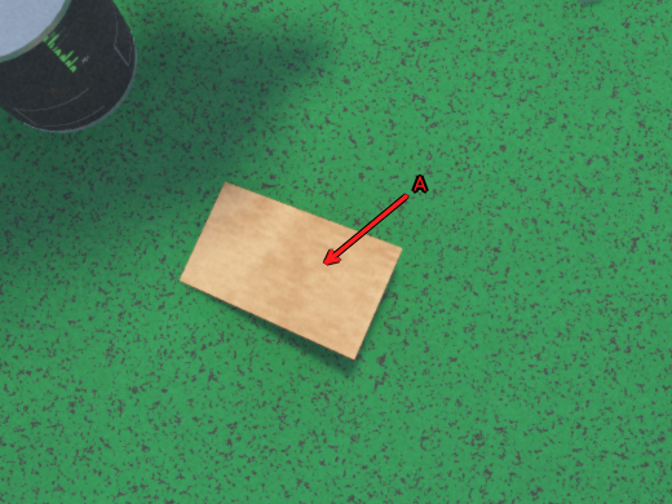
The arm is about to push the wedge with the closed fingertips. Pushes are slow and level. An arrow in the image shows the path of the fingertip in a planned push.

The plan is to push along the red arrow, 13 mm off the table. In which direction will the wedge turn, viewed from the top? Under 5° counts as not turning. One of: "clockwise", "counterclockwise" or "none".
none
